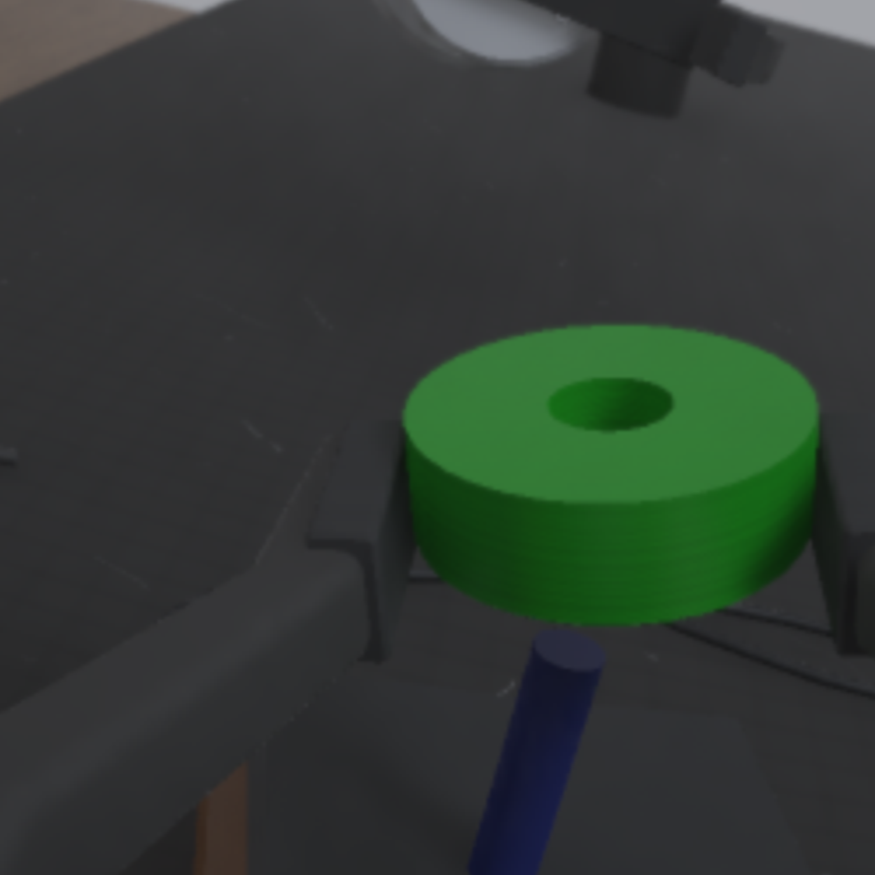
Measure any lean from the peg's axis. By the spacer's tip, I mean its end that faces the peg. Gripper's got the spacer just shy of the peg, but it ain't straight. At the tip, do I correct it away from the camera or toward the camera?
Toward
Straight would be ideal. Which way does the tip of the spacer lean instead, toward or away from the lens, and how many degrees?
Away from the lens, 6°
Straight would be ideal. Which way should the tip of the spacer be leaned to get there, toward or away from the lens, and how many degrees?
Toward the lens, 6°
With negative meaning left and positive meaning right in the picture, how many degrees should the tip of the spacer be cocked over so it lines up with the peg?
-15°
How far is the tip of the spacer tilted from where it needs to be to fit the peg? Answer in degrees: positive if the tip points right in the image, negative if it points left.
+15°
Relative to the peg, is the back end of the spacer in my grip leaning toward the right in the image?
No
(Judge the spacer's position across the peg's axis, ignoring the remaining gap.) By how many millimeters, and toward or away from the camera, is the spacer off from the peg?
8.6 mm toward the camera.
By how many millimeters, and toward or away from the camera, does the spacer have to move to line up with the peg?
8.6 mm away from the camera.
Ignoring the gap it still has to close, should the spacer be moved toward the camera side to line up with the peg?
No
